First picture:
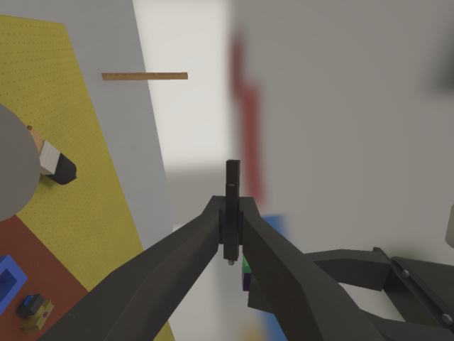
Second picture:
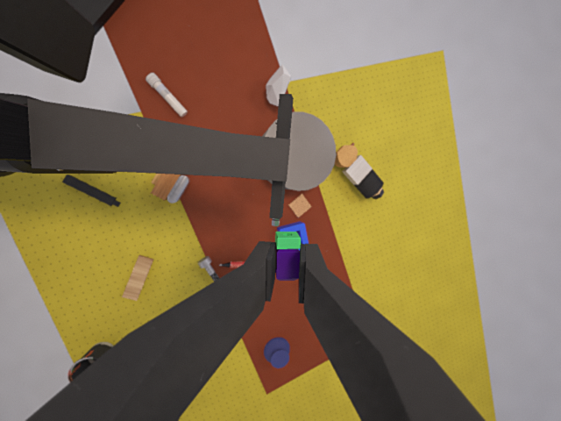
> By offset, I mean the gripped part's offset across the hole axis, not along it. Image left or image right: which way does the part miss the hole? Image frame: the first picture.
Image left
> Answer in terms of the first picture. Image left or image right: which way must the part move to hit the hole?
Image right
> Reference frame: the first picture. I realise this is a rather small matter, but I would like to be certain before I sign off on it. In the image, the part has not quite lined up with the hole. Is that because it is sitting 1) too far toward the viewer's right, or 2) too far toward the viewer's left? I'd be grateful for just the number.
2
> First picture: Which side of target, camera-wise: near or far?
Near.
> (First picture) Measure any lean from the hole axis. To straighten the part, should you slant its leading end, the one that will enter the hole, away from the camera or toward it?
away
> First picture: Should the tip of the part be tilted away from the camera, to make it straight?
Yes
